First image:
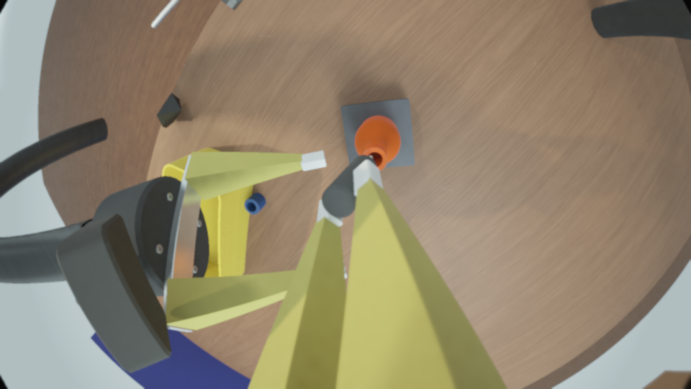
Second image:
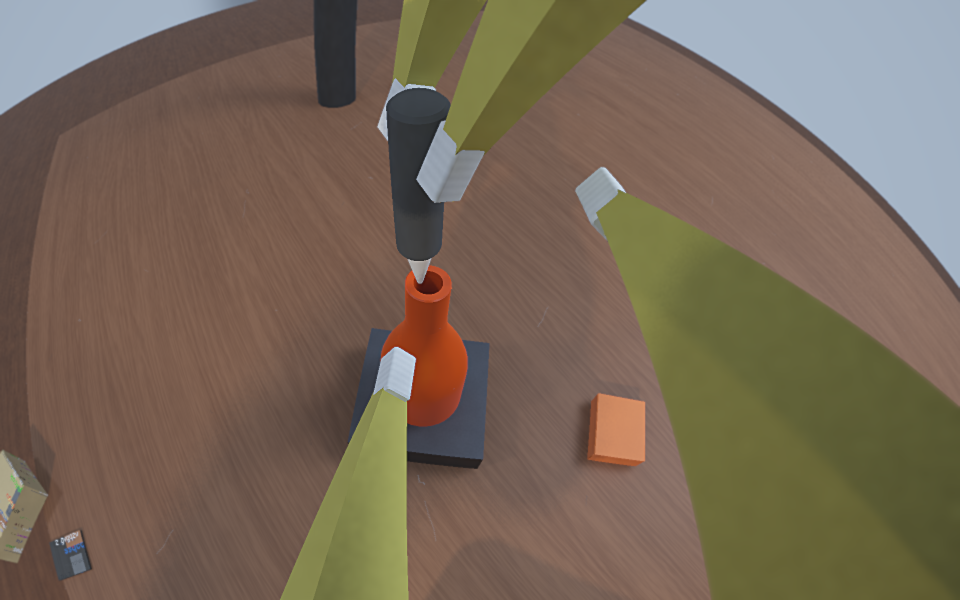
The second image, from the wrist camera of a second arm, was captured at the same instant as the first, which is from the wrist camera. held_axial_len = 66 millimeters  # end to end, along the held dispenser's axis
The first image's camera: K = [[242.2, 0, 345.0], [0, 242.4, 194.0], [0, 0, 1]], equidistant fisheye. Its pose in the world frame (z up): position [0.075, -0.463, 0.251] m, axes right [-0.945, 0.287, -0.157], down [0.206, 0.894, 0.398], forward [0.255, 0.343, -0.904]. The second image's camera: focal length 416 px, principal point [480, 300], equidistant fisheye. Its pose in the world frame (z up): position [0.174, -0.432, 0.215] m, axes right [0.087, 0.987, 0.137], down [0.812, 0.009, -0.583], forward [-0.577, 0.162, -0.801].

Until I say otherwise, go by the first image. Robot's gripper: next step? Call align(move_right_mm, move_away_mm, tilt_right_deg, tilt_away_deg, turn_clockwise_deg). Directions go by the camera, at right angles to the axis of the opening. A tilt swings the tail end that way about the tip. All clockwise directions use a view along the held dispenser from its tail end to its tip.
align(2.7, 1.7, 7, -1, 0)
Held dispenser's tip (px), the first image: [370, 157]
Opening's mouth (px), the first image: [374, 159]
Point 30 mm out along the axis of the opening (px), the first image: [372, 175]
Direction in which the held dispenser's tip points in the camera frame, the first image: [0.27, -0.38, 0.88]
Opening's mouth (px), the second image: [428, 282]
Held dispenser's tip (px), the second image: [420, 281]
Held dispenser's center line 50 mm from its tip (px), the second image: [418, 160]
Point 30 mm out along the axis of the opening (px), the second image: [433, 214]
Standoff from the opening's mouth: 2.9 mm
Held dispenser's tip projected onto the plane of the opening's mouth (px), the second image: [419, 286]
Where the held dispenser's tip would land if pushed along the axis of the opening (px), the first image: [371, 155]
